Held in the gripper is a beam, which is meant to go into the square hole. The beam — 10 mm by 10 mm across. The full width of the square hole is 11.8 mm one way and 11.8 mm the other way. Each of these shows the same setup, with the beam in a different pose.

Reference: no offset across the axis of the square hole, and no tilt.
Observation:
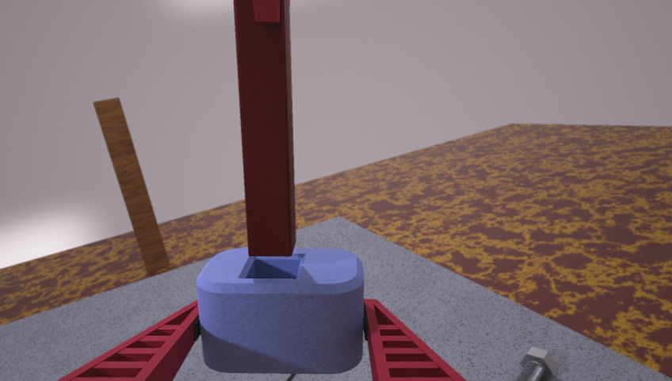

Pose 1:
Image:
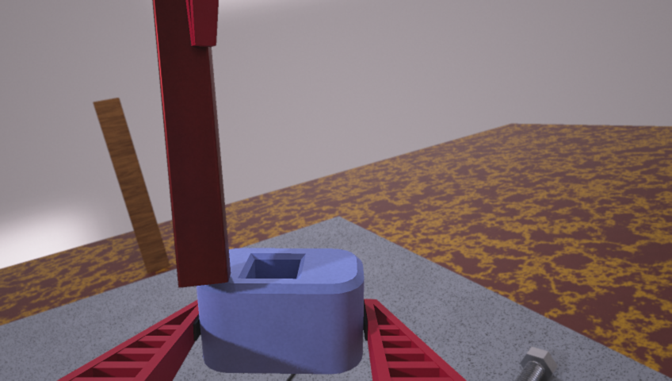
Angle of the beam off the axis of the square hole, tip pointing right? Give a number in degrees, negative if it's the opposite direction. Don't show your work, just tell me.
1.2
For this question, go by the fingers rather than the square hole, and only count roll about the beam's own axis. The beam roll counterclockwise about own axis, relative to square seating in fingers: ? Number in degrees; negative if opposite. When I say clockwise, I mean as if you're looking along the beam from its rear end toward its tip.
-18.5
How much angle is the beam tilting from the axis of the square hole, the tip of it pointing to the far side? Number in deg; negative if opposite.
-13.8

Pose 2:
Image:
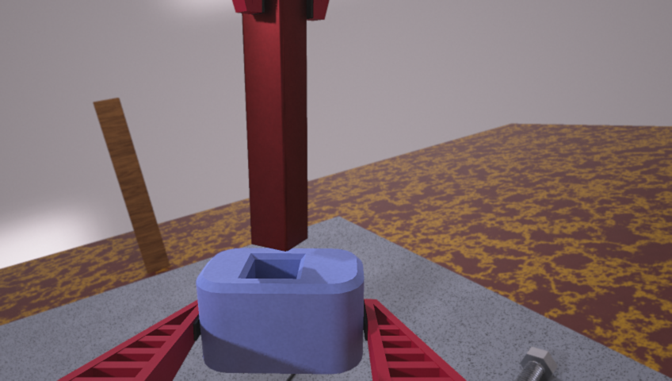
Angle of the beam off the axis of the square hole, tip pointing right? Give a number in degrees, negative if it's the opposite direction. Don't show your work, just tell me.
-0.8
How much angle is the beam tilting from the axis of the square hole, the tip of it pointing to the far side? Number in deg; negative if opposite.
-0.4
